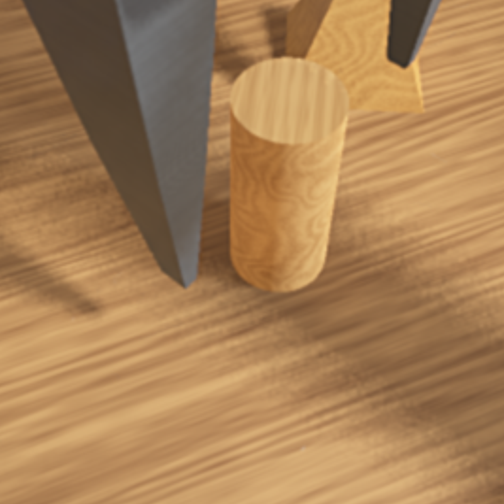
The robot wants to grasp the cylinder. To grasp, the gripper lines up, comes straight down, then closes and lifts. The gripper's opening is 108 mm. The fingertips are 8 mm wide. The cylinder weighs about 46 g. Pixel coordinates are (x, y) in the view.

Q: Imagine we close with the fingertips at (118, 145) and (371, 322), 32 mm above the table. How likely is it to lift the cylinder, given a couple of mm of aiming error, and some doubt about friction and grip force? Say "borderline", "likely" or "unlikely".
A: unlikely
